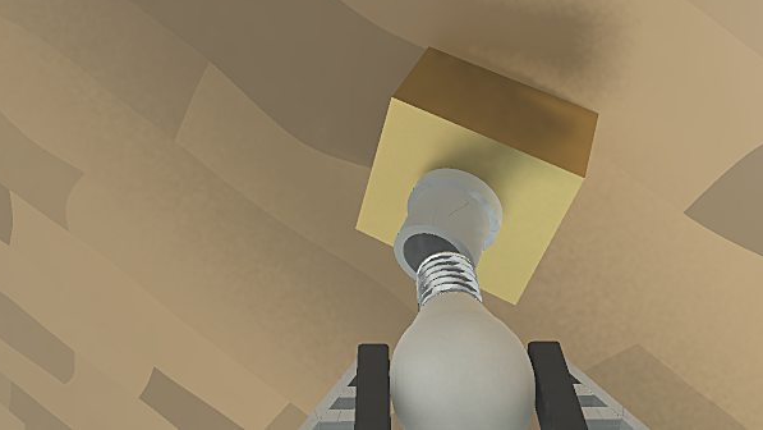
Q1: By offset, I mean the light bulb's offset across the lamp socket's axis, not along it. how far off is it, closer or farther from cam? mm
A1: closer, 2.1 mm

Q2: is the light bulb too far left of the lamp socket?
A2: no

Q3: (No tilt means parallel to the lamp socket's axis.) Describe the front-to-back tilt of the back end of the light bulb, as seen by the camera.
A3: Leaning toward the camera

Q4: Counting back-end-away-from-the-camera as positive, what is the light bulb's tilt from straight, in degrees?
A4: -14 degrees

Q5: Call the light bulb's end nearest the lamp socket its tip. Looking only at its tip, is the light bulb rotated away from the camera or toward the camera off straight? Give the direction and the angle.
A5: Away from the camera, 14°

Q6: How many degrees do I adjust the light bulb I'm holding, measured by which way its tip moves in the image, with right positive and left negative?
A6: 19°

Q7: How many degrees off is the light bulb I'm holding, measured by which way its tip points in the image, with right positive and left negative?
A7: -19°

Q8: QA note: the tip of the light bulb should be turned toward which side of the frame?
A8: Right
